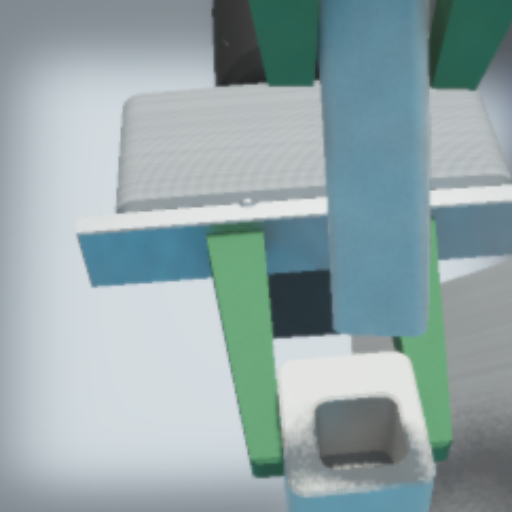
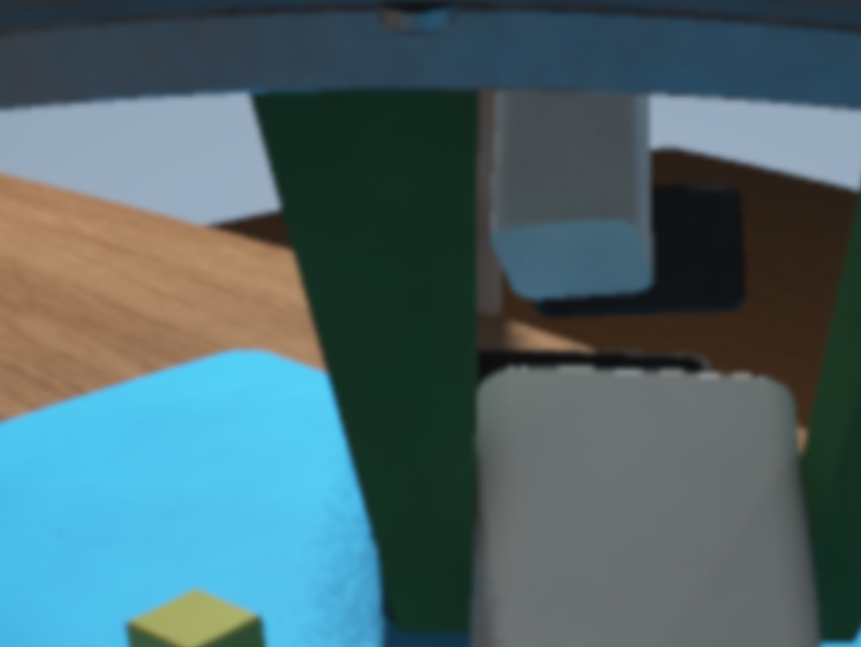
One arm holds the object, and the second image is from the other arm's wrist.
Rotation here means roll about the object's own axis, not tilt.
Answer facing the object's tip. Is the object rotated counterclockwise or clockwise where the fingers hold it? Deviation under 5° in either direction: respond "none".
counterclockwise
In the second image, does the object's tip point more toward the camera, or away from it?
toward
